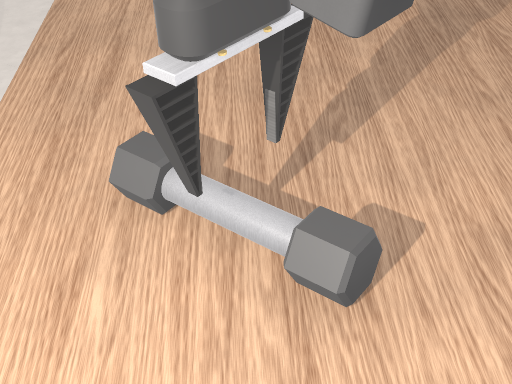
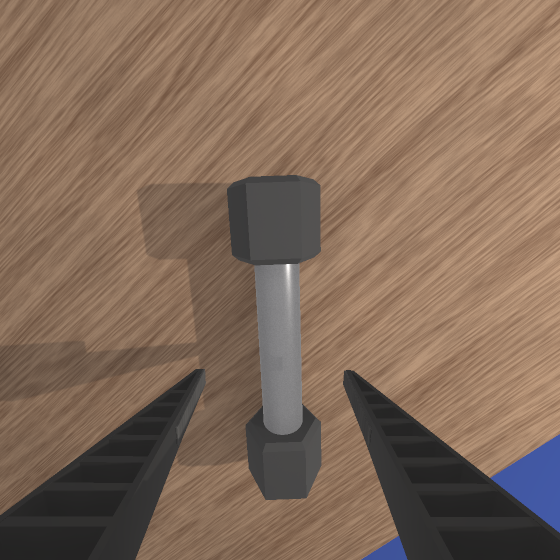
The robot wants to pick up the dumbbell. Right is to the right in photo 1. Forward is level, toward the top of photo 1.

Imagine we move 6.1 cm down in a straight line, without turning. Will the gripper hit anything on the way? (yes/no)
yes
